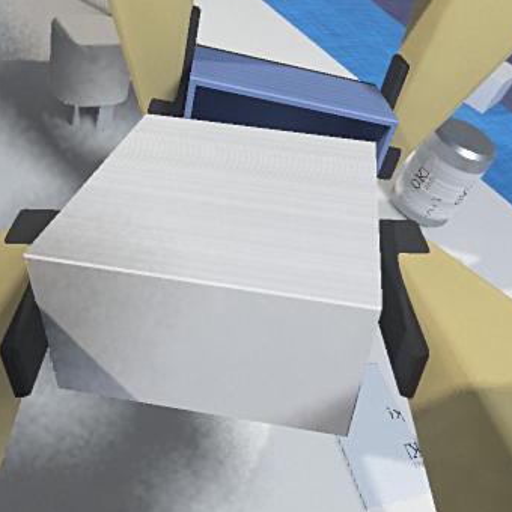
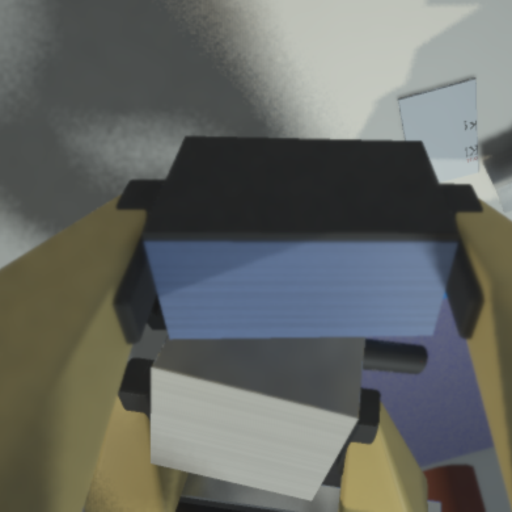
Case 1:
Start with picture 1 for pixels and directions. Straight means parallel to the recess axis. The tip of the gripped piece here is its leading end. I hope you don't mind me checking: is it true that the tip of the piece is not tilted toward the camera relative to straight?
Yes
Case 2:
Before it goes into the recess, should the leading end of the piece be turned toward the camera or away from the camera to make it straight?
toward
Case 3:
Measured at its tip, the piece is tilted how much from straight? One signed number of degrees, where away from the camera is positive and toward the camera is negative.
+2°
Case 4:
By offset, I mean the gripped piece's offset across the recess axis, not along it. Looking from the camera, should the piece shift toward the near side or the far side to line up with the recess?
Far side
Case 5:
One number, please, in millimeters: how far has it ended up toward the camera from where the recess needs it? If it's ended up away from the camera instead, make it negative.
+4 mm
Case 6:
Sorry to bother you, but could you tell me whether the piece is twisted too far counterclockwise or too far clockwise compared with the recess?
Counterclockwise
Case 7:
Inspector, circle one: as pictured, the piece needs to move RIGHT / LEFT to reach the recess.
Right
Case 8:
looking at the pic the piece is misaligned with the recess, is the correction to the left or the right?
to the right
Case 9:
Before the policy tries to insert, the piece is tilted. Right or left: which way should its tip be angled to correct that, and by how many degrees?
Left, 12 degrees
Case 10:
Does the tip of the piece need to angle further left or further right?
Further left
